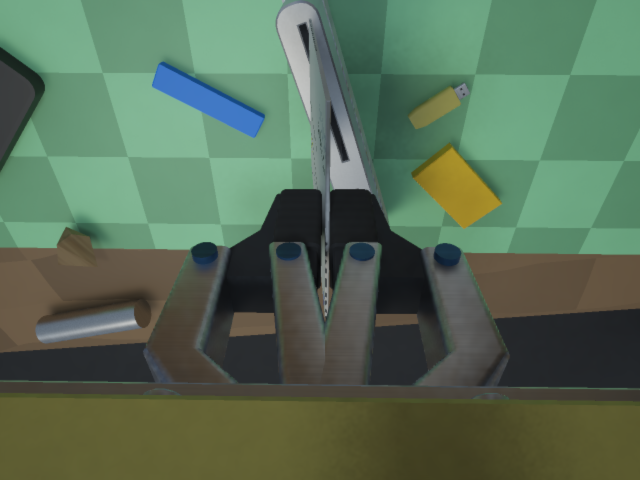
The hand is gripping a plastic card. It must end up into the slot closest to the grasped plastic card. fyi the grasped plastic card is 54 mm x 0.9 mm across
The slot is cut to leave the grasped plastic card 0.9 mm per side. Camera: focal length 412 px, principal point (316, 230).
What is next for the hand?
Tilt the plastic card's back end 4° to the left, pivoting on its leading end. Roll it 18° anticlockwise, as seen from its back end. Move the plastic card 6 mm to the right and 2 mm away from the viewer. Then push it straight in.
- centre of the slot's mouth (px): (326, 99)
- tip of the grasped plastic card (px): (311, 97)
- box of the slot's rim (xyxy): [298, 23, 348, 162]
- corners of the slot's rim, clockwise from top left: (298, 26), (305, 23), (348, 160), (342, 162)
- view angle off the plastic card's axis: 18°
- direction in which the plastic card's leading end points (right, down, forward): [-0.05, -0.58, 0.81]
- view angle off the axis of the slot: 19°
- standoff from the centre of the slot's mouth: 5 mm
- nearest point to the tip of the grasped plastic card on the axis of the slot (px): (326, 103)
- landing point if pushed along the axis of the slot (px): (311, 93)
